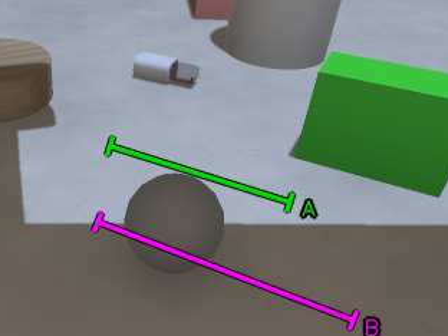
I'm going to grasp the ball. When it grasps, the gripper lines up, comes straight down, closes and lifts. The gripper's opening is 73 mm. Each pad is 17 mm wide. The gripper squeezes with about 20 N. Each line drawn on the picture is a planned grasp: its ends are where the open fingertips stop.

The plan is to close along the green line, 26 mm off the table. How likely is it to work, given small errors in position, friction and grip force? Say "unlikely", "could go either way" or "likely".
unlikely
